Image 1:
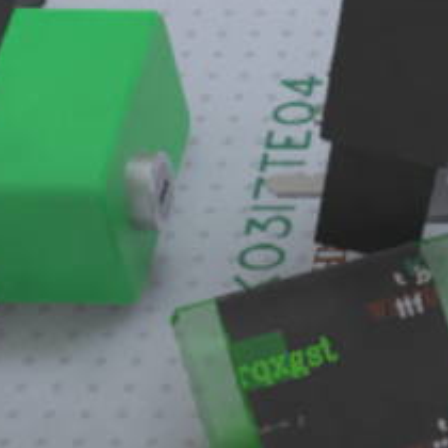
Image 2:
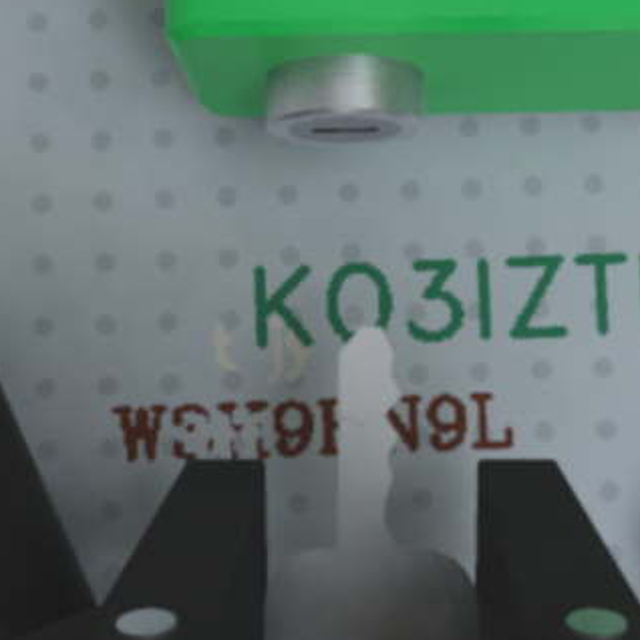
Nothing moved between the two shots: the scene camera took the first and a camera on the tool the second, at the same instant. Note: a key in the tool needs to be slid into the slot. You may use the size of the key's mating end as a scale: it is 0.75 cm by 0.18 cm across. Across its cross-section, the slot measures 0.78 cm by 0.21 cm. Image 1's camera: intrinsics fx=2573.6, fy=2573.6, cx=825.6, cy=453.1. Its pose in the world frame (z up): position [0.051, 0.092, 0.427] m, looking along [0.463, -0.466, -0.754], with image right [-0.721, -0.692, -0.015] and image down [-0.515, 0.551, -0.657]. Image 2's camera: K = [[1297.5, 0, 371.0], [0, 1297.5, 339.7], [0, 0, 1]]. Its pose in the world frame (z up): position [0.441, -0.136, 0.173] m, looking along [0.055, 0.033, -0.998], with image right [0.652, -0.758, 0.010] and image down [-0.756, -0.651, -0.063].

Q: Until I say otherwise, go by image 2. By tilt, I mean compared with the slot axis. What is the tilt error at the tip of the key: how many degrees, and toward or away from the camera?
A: 3° away from the camera
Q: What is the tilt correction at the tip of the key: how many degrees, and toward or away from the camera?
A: 3° toward the camera
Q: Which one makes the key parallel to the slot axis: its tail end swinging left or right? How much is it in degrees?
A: right, 1°
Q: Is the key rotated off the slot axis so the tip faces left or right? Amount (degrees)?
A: right, 1°
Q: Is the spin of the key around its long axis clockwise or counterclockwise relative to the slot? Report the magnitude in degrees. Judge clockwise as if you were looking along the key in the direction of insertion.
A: counterclockwise, 1°
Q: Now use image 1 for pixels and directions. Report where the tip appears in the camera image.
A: x=266, y=184
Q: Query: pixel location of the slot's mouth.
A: x=163, y=191
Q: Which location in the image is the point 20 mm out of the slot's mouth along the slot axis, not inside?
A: x=249, y=192
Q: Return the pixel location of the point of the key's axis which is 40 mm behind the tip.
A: x=437, y=183
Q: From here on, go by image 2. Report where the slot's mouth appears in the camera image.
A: x=345, y=130
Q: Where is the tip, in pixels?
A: x=371, y=328
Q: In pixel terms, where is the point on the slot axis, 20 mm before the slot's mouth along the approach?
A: x=348, y=299
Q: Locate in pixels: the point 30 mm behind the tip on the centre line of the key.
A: x=371, y=589
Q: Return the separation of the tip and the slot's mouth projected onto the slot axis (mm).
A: 23.4 mm
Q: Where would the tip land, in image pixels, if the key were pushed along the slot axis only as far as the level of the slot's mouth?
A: x=367, y=129
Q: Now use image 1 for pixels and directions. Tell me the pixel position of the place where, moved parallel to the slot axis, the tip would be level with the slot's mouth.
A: x=165, y=182
